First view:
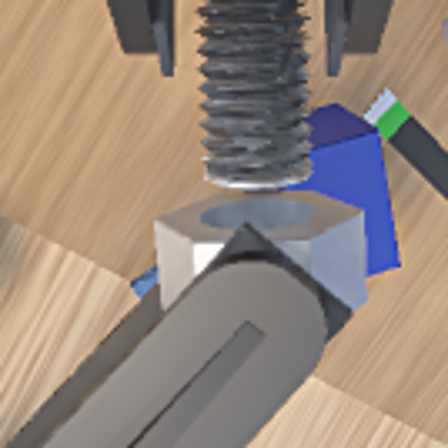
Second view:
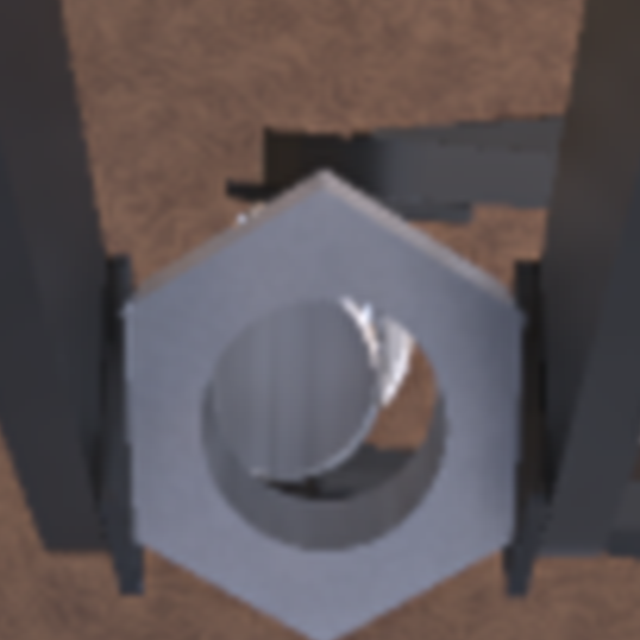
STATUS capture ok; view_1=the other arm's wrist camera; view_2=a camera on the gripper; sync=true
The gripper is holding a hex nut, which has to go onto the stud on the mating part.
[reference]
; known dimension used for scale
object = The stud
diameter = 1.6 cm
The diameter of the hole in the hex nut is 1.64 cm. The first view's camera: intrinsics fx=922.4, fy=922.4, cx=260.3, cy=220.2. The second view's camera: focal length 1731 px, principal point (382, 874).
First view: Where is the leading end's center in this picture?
(257, 213)
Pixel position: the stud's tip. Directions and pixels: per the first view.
(257, 175)
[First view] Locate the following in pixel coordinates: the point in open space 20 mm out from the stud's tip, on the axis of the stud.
(262, 306)
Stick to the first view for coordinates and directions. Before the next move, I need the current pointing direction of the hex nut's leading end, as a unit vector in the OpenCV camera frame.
[-0.06, -0.96, -0.27]
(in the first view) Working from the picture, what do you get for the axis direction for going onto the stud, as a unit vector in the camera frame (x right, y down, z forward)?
[-0.03, -0.95, -0.30]
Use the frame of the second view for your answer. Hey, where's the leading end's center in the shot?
(324, 389)
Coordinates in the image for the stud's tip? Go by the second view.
(279, 377)
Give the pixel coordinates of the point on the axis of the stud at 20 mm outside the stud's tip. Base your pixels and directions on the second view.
(261, 425)
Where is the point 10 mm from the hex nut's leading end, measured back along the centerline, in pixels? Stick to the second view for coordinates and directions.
(324, 418)
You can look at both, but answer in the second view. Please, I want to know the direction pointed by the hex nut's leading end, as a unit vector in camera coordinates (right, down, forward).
[-0.03, -0.44, 0.90]
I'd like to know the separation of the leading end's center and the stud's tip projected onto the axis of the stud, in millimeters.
4.5 mm
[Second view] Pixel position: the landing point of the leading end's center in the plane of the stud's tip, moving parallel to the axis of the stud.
(326, 379)
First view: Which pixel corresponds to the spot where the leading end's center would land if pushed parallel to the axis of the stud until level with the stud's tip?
(256, 182)
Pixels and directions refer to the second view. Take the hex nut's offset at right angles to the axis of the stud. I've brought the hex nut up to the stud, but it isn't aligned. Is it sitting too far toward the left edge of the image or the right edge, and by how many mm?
The right edge, 3.5 mm
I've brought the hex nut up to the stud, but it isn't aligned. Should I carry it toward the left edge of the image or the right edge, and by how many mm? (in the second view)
The left edge, 3.5 mm
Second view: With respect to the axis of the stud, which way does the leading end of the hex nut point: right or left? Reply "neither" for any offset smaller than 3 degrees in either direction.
neither
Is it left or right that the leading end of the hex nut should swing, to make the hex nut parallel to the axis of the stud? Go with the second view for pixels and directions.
right
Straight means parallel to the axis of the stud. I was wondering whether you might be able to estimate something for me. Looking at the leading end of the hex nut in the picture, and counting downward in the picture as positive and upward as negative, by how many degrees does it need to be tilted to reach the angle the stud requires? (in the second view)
+2°
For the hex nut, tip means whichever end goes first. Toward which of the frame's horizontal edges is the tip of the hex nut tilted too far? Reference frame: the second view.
Toward the top edge
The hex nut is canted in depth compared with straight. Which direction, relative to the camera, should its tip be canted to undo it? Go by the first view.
Toward the camera
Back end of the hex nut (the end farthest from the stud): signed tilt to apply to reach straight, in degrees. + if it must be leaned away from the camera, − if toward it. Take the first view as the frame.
2°
